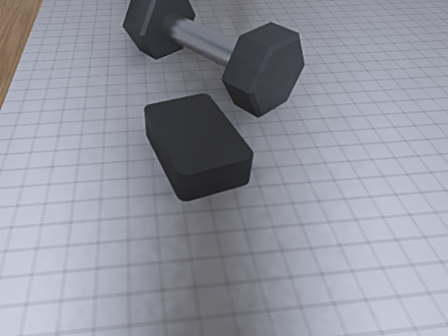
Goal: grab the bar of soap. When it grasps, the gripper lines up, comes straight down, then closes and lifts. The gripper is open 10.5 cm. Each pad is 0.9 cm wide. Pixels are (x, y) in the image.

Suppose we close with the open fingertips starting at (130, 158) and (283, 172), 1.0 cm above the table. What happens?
It's held firmly, and lifts cleanly.
